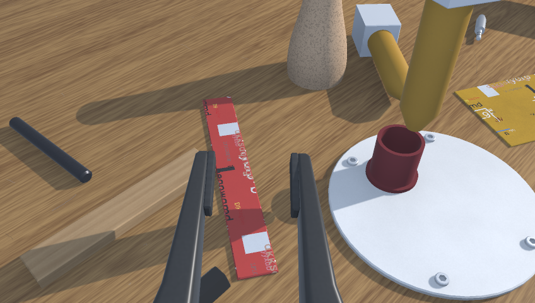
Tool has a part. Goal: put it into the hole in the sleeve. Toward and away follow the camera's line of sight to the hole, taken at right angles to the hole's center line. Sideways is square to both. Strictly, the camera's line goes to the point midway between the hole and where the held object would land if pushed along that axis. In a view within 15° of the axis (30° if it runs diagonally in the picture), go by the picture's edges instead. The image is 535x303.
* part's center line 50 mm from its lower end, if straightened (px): (441, 38)
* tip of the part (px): (414, 127)
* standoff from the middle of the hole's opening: 10 mm
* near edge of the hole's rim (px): (397, 152)
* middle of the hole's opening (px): (401, 139)
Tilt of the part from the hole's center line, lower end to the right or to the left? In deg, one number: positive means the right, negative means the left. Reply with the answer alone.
1
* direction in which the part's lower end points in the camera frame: [-0.03, 0.77, 0.63]
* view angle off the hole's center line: 50°
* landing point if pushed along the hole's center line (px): (409, 141)
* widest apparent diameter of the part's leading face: 16 px
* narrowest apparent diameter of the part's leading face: 9 px
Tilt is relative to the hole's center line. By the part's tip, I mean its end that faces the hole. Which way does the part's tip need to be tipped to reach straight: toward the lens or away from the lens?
Away from the lens, by 5°.
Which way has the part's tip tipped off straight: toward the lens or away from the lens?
Toward the lens, by 5°.
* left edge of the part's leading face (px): (406, 125)
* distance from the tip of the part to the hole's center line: 4 mm
